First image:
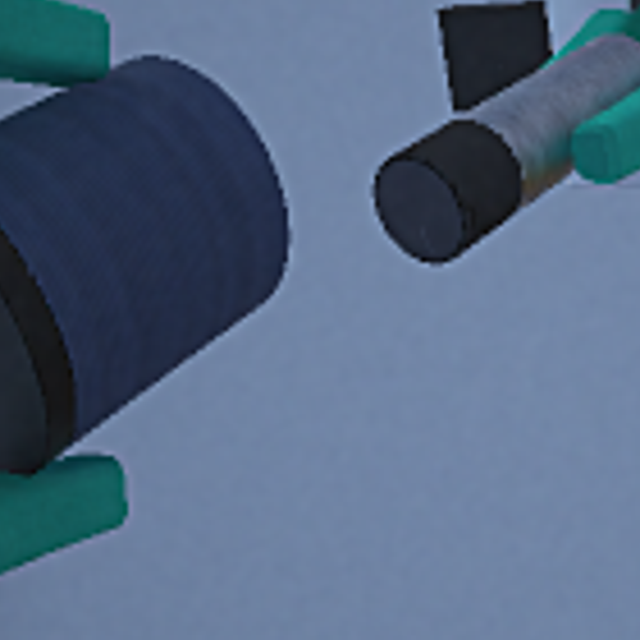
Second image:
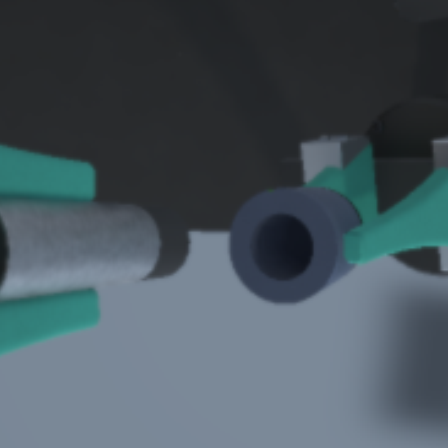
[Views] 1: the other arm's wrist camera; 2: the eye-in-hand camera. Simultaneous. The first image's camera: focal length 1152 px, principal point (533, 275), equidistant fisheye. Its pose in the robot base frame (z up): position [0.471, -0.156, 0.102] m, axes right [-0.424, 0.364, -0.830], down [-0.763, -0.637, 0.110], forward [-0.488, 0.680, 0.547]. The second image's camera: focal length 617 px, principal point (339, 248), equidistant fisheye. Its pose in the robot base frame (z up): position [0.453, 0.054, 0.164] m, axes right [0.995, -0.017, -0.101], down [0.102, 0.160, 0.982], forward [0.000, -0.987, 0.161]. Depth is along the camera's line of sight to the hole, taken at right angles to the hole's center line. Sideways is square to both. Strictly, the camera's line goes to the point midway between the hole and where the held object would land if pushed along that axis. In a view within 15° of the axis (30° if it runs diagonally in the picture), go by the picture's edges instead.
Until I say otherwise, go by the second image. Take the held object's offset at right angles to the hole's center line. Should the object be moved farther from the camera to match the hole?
No
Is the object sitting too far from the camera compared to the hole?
Yes
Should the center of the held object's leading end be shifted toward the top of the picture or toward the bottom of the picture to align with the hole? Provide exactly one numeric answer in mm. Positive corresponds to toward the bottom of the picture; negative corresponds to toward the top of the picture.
+7
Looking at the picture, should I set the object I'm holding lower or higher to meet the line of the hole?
lower
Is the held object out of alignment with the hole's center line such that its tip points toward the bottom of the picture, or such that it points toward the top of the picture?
Down
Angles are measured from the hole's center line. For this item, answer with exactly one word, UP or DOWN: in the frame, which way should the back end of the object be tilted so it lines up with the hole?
DOWN
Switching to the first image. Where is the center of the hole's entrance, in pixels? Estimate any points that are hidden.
(181, 190)
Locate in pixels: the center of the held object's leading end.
(417, 211)
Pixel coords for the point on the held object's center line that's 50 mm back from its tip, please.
(621, 78)
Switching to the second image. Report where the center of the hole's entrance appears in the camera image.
(281, 247)
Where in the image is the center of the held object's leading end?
(160, 241)
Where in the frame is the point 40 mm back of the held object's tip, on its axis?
(23, 248)
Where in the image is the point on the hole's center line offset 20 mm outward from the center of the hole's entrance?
(248, 257)
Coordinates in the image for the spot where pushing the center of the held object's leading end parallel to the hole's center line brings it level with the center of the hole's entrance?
(222, 229)
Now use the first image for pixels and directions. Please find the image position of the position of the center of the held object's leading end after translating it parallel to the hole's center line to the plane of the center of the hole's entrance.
(256, 330)
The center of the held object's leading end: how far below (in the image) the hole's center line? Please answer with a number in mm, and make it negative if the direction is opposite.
+16
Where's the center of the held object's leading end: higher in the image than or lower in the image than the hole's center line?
Lower
